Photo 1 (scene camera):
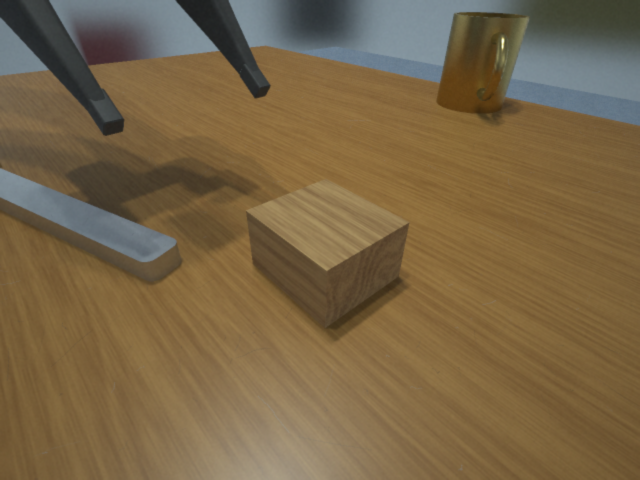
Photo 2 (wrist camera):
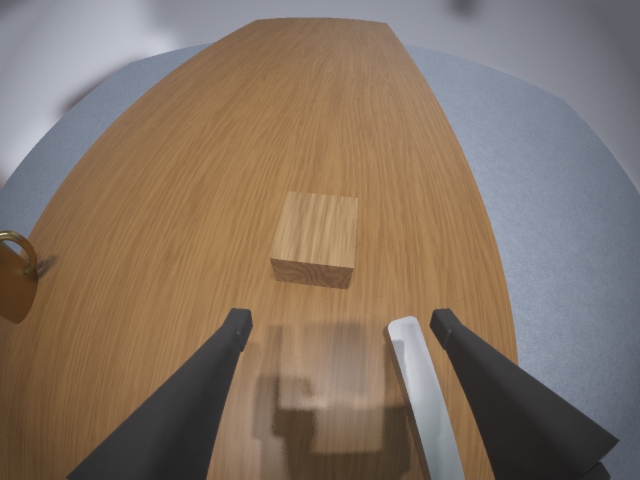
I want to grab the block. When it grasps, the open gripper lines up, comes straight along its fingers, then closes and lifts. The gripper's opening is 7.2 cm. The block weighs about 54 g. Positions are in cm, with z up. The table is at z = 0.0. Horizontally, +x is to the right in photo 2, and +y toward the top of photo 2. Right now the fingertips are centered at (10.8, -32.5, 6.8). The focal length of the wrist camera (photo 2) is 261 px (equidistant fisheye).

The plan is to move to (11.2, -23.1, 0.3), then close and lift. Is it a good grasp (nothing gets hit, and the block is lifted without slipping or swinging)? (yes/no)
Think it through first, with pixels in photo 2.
Open fingertips: (290, 225) and (381, 227)
Their height above the table: 0.3 cm
Way in: a finger hits the block at (279, 252).
Answer: no
